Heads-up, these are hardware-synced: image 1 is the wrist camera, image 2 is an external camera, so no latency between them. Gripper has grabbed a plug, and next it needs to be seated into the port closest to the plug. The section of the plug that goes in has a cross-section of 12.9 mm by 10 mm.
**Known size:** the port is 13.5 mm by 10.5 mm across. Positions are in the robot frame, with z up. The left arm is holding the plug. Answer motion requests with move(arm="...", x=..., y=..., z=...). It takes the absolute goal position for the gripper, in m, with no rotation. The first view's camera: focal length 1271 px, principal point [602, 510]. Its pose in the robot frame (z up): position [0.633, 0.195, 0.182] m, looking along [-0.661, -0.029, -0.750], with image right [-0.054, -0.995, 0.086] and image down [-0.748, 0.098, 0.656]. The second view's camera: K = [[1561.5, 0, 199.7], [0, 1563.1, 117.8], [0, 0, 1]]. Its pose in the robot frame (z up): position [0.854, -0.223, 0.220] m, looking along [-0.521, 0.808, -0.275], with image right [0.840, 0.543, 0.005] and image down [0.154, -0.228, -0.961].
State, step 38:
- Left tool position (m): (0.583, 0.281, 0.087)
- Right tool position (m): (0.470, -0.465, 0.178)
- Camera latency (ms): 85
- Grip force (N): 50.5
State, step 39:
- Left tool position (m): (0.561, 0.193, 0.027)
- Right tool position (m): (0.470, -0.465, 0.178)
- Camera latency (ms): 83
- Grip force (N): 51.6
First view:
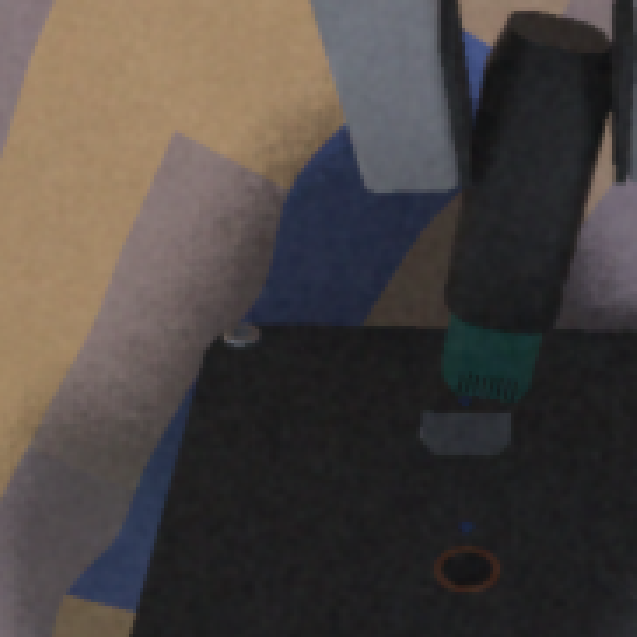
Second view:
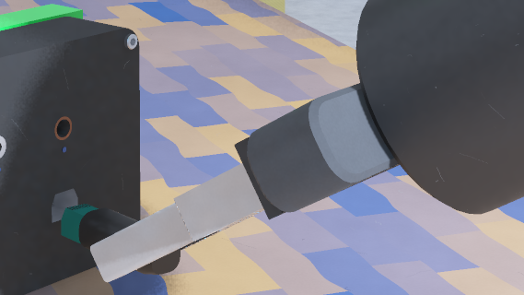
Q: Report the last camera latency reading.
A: 83 ms

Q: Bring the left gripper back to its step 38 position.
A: move(arm="left", x=0.583, y=0.281, z=0.087)

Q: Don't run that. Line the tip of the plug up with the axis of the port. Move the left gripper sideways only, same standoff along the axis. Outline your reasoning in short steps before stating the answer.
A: Now at (0.561, 0.193, 0.027)
Move by (0.000, 0.003, 0.003)
x: 0.561 + 0.000 = 0.561
y: 0.193 + 0.003 = 0.196
z: 0.027 + 0.003 = 0.030
Answer: move(arm="left", x=0.561, y=0.196, z=0.030)
